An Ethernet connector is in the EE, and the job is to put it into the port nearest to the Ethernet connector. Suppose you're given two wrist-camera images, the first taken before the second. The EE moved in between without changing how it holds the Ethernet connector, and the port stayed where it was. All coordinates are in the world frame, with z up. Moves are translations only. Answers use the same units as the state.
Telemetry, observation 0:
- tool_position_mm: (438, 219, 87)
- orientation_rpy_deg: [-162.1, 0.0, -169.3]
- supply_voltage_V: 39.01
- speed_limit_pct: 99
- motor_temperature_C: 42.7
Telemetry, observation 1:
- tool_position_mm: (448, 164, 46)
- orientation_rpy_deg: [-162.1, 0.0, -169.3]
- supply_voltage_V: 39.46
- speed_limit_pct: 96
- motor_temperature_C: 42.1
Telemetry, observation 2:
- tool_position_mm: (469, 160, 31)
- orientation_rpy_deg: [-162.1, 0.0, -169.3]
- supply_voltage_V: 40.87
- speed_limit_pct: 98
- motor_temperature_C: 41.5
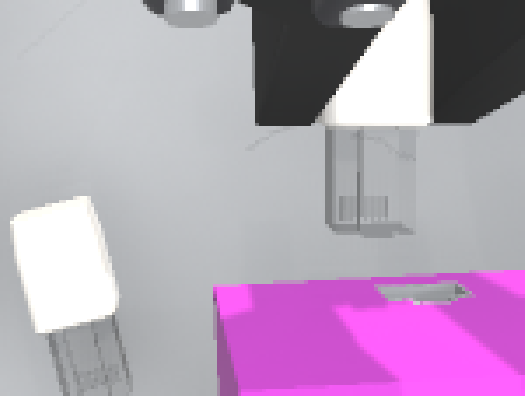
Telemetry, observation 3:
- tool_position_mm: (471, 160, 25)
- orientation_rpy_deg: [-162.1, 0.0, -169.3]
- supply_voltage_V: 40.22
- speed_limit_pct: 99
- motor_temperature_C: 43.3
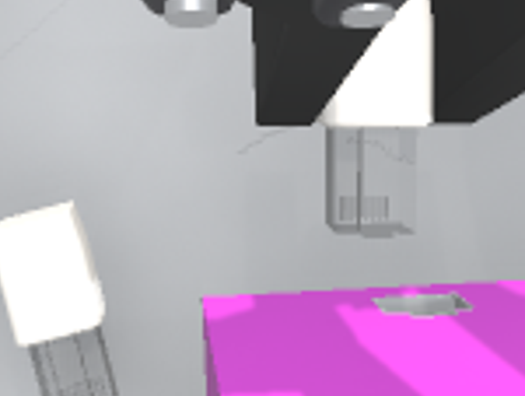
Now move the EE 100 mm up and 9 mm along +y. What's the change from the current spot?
(0, 9, 100)
